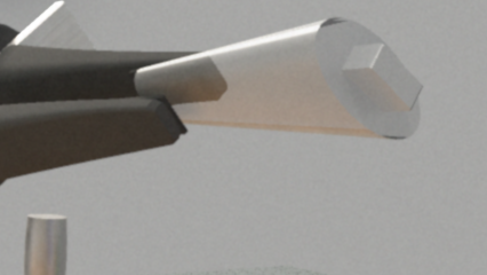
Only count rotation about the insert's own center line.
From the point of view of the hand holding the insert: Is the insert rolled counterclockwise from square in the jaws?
No

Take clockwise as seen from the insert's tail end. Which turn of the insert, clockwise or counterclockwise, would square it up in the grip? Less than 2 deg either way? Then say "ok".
Counterclockwise

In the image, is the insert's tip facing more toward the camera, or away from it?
Toward
